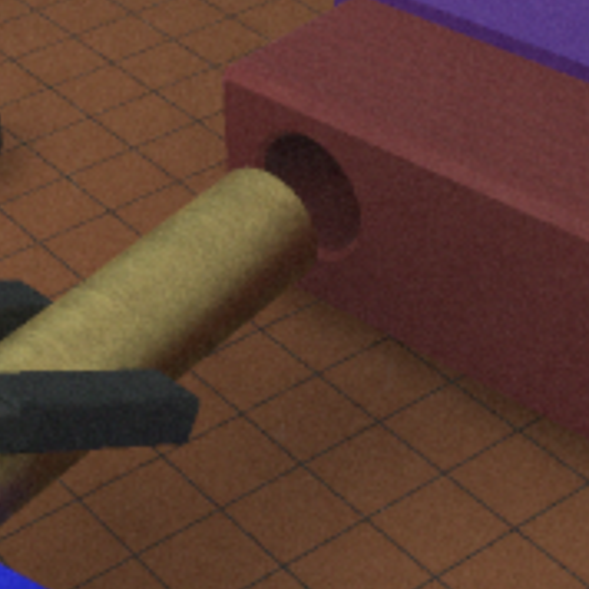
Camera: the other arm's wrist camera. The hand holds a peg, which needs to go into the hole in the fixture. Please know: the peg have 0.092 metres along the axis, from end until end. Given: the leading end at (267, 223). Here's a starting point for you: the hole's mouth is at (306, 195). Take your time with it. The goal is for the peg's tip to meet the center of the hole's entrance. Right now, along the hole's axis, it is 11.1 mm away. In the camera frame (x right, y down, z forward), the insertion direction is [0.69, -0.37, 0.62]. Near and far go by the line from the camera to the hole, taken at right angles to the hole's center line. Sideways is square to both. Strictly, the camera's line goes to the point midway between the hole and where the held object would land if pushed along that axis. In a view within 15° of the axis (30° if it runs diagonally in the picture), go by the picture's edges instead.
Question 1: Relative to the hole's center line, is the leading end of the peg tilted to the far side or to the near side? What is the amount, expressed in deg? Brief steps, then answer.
If it were straight, the peg would be seen about 54° from end-on
It's seen about 51° from end-on
Its back end leans 54 - 51 = 3° to the near side, so its leading end points to the far side
Answer: far side, 3°
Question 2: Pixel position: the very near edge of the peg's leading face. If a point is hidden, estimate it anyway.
(301, 201)
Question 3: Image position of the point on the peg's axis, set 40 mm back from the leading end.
(94, 358)
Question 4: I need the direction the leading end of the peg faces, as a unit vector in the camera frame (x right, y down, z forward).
[0.62, -0.41, 0.67]
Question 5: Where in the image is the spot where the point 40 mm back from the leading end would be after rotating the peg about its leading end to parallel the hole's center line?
(77, 345)
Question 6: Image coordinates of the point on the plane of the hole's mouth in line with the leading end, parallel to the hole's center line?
(314, 193)
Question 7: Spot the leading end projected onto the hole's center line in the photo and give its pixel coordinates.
(259, 225)
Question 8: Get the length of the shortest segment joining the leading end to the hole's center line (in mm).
2.1 mm
